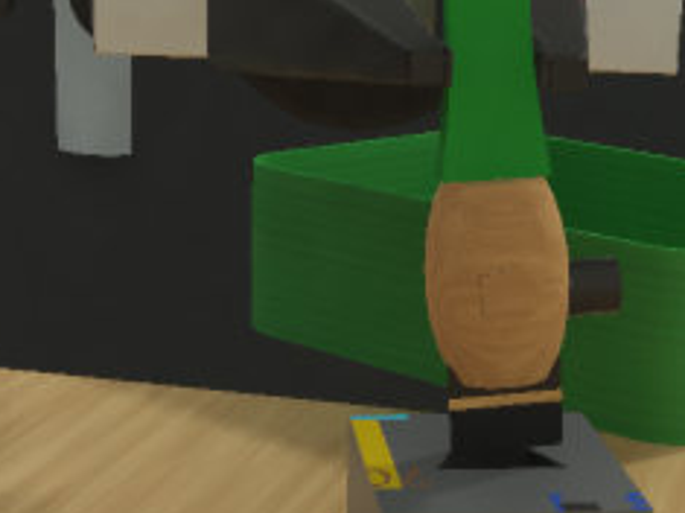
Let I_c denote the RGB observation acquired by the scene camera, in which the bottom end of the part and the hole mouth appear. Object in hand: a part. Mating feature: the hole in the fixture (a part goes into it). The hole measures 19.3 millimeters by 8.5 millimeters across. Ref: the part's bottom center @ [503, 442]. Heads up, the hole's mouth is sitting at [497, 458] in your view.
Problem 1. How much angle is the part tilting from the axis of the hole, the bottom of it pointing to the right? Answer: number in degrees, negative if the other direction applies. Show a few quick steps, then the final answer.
Bottom at [503, 442]
50 mm back along its center line: [490, 112]
If it were straight, that would be at [520, 112]
The difference has a component of 29.9 px to the left
At about 6.99 px/mm, that's 29.9 / 6.99 = 4.3 mm
Its top leans asin(4.3 / 50) = 5° that way, so its bottom points to the right
Answer: 5
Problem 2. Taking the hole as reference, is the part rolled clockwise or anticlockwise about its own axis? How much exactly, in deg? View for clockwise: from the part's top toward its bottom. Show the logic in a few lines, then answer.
Across its bottom, its midline runs from [451, 447] to [553, 437]
Matched to the hole, that would run from [451, 447] to [553, 437]
So it's rolled about 0°
Answer: 0°
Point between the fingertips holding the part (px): [497, 69]
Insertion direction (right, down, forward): [-0.06, 0.96, 0.29]
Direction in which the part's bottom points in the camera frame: [0.03, 0.95, 0.30]
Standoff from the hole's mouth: 1.8 mm
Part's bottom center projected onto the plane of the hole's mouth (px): [502, 454]
